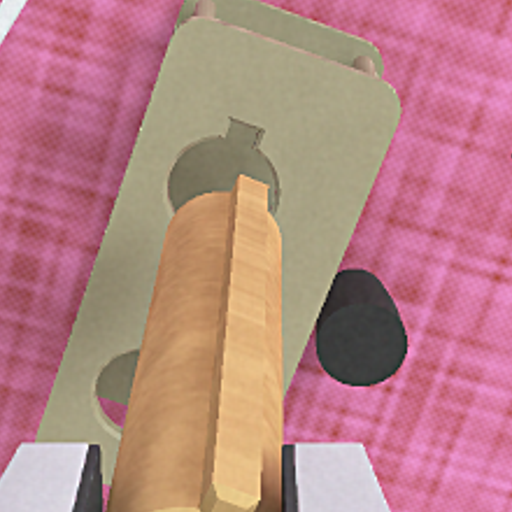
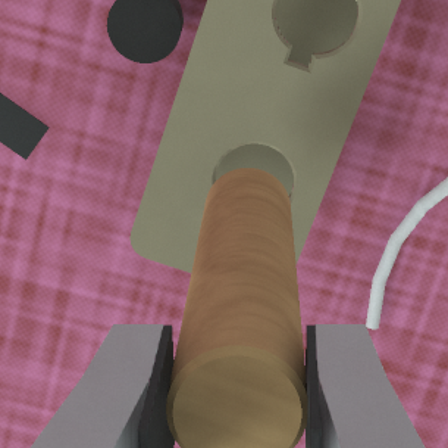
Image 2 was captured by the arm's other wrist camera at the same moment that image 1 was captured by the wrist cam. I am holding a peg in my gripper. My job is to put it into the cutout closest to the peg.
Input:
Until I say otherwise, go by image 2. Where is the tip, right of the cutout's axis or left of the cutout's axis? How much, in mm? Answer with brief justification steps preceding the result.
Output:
Tip at (247, 207), cutout at (254, 182)
Gap along the axis ≈ 26.8 mm
Pushed straight in, it lands at (250, 176)
Its miss has a component of 4.5 px left
Scale that way ≈ 3.33 px/mm
Offset = 4.5 / 3.33 = 1.4 mm
Answer: left, 1.4 mm

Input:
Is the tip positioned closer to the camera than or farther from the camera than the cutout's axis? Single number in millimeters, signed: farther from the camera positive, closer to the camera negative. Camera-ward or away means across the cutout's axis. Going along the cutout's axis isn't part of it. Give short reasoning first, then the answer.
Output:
Image 2: tip at (247, 207), cutout at (254, 182)
Image 1: tip at (223, 244), cutout at (221, 192)
Let g be the gap along the axis, d the offset away from image 2's camera, and s the offset to the right in image 2
s ≈ -1.4 mm
In image 2 it looks 6.9 mm out along the axis: 0.32 g + 0.95 d + 0.01 s = 6.9
In image 1 it looks 10.2 mm out along the axis: 0.31 g - 0.95 d + 0.01 s = 10.2
Solving: g = 27.2 mm, d = -1.9 mm
Answer: -1.9

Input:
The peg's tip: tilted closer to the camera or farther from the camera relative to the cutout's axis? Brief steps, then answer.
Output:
Tip at (247, 207)
50 mm back along its center line: (244, 277)
If it were straight, that would be at (241, 286)
The difference has a component of 8.6 px closer to the camera
At about 4.13 px/mm, that's 8.6 / 4.13 = 2.1 mm
Its back end leans asin(2.1 / 50) = 2° that way, so its tip points farther from the camera
Answer: farther

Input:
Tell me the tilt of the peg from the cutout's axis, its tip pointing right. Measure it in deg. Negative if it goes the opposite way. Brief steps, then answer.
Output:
Tip at (247, 207)
50 mm back along its center line: (244, 277)
If it were straight, that would be at (241, 286)
The difference has a component of 2.4 px right
At about 4.52 px/mm, that's 2.4 / 4.52 = 0.5 mm
Its back end leans asin(0.5 / 50) = 1° that way, so its tip points left
Answer: -1

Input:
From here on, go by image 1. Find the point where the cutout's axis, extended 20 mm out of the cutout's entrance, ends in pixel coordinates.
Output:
(218, 223)

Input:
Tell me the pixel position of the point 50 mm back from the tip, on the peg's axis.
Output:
(210, 364)

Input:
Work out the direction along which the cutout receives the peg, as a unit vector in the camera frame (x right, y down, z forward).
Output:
[0.01, -0.36, 0.93]

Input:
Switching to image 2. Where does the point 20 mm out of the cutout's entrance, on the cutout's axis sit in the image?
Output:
(253, 205)

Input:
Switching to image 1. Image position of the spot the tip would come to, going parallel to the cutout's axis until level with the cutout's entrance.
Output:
(226, 201)
